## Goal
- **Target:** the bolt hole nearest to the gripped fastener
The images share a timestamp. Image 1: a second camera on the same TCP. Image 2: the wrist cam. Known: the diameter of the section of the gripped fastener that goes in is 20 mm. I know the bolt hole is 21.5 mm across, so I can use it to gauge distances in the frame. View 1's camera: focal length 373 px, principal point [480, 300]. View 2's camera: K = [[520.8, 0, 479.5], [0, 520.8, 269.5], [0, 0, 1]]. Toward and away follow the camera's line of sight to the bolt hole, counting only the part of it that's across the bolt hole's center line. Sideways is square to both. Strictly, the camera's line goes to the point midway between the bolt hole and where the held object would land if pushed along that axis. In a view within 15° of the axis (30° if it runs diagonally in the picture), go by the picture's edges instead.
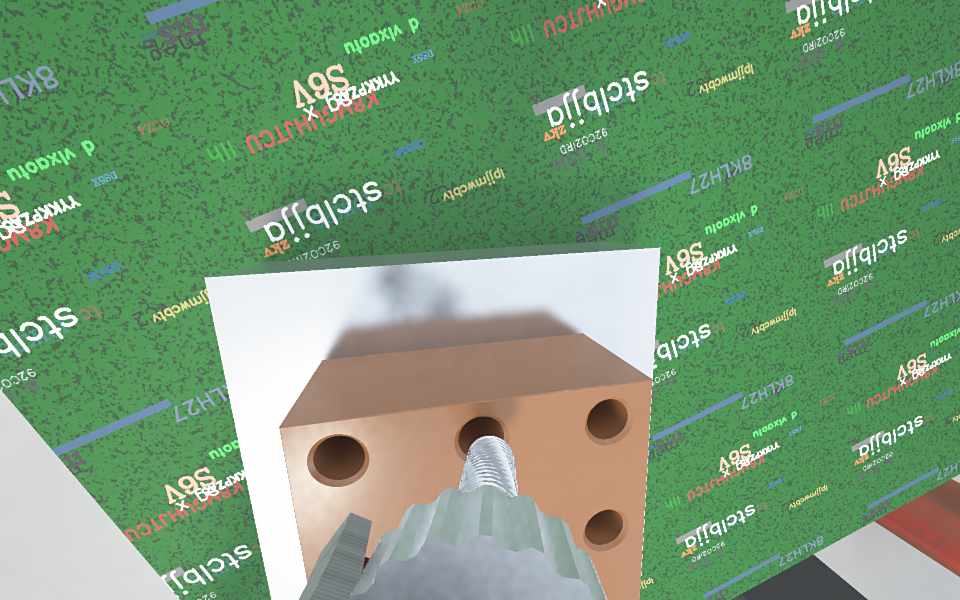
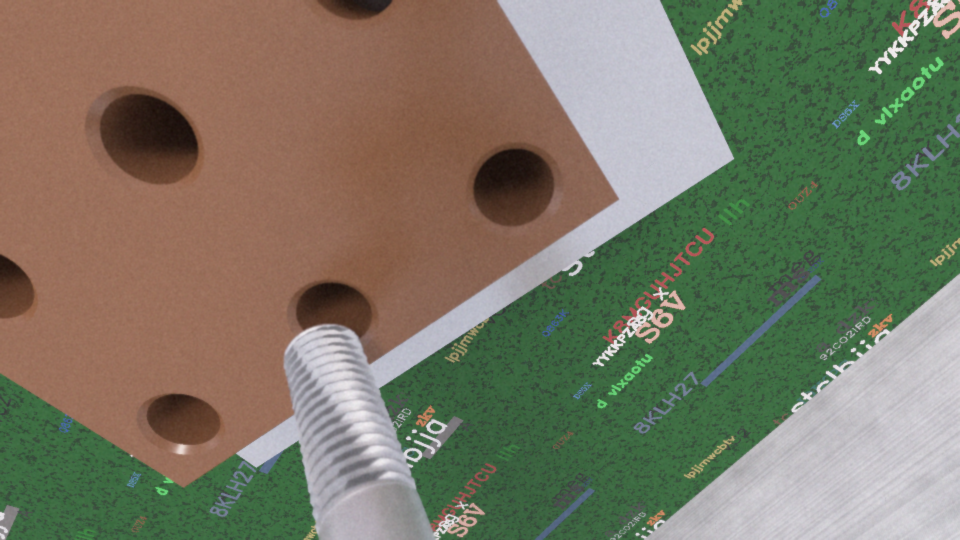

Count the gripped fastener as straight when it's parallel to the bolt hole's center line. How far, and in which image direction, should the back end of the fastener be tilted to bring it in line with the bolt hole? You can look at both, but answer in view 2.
20° to the left

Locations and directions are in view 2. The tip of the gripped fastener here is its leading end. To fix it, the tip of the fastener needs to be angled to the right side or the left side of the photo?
It needs to be angled to the right side.

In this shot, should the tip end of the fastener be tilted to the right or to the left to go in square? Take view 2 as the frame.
It should be tilted to the right.

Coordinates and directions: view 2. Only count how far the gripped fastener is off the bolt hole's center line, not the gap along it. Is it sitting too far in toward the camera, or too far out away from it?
Too far out away from it
